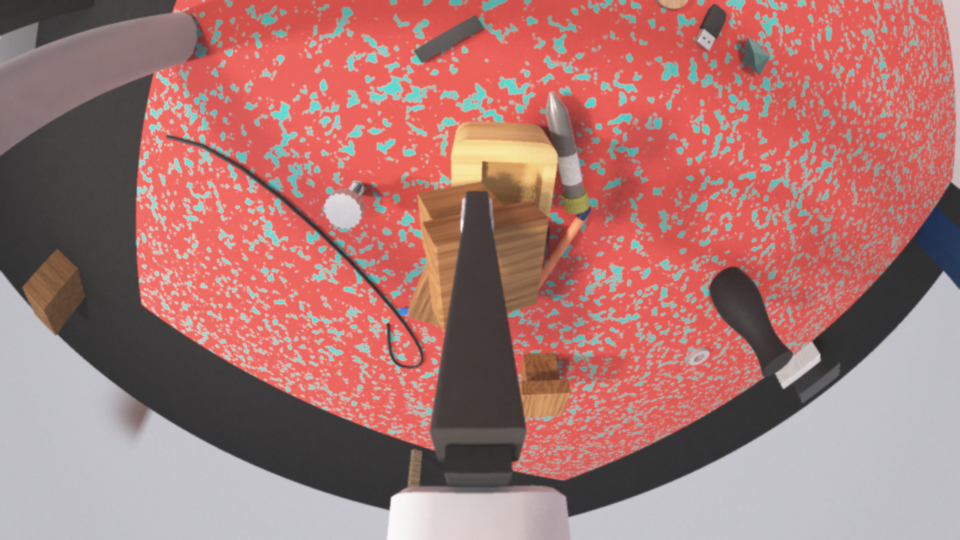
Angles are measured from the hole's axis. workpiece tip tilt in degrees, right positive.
-22
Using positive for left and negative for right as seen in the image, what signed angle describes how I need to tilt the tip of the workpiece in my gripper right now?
-22°
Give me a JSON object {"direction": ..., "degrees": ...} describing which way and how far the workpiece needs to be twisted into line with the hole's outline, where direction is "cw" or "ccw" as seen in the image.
{"direction": "cw", "degrees": 2}
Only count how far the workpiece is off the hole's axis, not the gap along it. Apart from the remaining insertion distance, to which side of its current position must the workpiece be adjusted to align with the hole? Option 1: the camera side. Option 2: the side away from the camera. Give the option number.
1
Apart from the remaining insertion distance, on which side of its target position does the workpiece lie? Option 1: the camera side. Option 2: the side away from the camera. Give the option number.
2
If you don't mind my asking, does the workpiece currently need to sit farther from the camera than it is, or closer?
closer
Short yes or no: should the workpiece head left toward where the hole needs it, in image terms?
No
